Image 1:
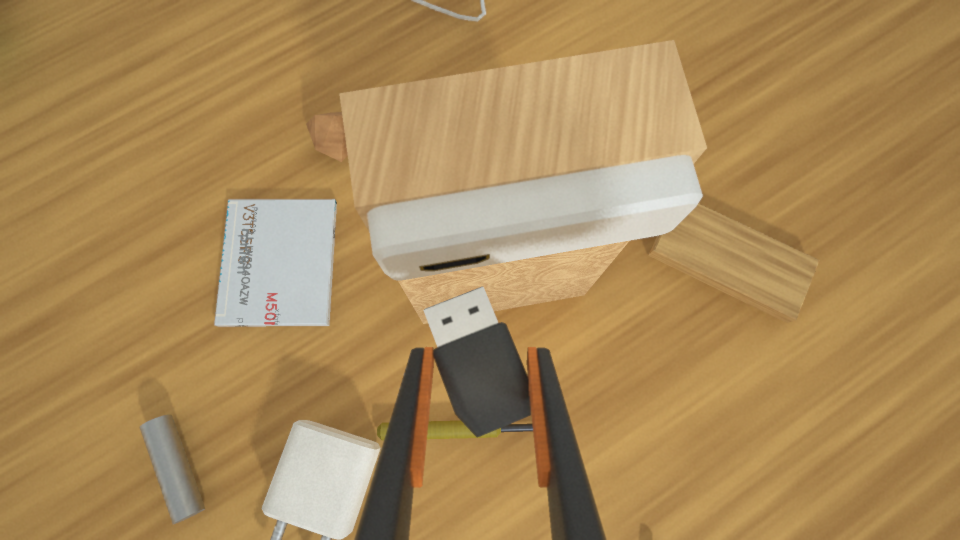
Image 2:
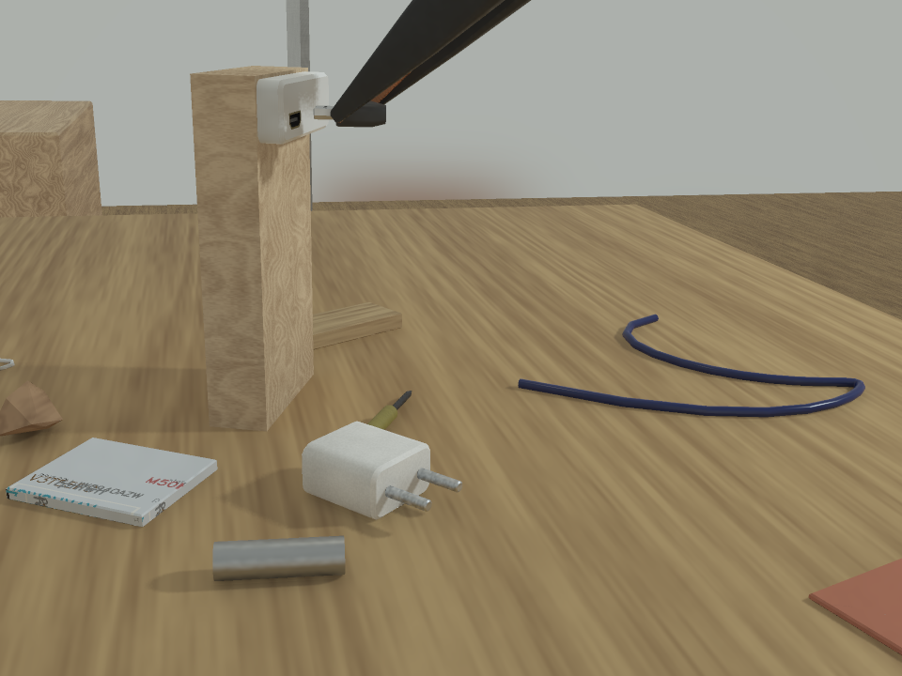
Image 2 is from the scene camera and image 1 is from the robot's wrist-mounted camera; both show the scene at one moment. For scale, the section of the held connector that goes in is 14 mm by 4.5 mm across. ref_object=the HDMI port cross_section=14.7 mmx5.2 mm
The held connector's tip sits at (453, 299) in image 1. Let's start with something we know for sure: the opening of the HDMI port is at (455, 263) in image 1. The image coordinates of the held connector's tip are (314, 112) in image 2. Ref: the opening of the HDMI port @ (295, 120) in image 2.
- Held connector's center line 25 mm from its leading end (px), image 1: (496, 407)
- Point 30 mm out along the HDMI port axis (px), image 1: (478, 394)
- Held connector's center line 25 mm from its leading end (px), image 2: (375, 114)
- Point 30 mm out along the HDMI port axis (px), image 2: (366, 123)
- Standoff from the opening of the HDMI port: 9 mm
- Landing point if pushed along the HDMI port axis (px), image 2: (293, 111)
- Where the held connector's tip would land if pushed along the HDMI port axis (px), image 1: (447, 261)
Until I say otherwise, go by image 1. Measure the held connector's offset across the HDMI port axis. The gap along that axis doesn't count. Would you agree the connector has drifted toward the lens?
Yes
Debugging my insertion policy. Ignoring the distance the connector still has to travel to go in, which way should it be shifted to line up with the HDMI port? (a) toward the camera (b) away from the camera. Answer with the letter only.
b
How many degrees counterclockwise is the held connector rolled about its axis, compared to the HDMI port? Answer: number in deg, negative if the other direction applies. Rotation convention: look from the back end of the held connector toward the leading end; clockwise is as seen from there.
0
